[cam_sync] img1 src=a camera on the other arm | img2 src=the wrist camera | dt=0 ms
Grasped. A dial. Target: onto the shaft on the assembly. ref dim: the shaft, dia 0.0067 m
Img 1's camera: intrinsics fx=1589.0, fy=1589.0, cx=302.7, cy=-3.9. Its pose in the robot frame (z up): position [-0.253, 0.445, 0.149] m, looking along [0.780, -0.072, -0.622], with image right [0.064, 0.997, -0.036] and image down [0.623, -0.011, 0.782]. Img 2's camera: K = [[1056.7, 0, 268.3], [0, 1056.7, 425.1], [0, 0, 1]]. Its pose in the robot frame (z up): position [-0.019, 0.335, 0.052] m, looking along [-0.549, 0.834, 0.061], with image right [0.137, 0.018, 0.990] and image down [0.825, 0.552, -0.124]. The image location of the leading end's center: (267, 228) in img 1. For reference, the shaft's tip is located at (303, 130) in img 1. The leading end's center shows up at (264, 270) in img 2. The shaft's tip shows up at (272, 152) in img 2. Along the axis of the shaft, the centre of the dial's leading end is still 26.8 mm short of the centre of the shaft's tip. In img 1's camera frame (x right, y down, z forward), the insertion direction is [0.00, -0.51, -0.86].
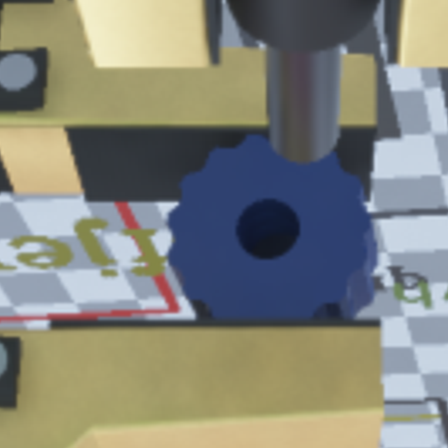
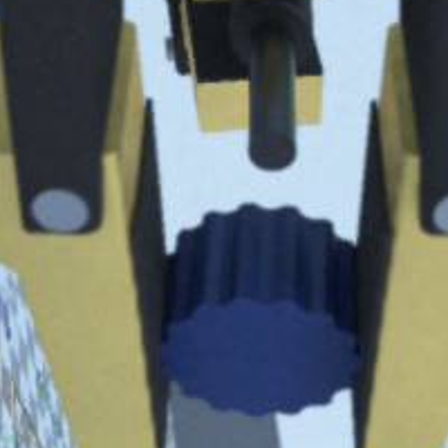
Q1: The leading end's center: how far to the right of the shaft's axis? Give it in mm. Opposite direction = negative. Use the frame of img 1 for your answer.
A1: -3.8
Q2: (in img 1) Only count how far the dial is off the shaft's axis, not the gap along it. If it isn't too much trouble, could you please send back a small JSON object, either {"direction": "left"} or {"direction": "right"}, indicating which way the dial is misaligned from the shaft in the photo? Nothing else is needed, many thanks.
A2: {"direction": "left"}
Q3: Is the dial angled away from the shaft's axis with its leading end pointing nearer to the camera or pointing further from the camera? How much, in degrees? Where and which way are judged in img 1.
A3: Nearer, 2°
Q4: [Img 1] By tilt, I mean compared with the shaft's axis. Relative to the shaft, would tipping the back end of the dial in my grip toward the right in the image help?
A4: No
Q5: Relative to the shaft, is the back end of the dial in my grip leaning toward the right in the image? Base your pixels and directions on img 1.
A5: Yes
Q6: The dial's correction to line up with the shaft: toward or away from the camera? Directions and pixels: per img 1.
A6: Toward
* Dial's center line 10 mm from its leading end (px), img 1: (278, 259)
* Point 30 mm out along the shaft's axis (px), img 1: (303, 249)
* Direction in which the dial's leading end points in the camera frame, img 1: [-0.10, -0.48, -0.87]
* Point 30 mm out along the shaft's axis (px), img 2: (273, 313)
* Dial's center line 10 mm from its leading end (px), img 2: (260, 339)
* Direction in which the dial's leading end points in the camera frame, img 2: [0.04, -0.85, 0.53]
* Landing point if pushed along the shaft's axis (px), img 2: (264, 128)
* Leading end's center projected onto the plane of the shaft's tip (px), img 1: (262, 119)
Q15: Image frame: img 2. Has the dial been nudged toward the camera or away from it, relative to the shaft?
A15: Toward it
